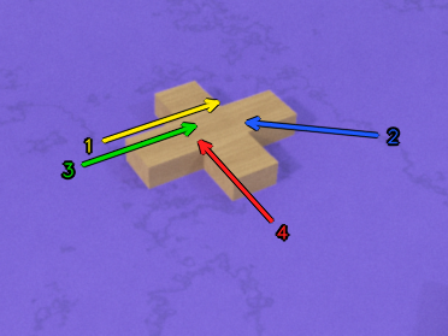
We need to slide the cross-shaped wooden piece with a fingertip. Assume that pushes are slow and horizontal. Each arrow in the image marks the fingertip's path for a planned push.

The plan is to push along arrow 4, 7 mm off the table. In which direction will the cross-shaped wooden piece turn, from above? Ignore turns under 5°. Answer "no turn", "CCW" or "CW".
CW
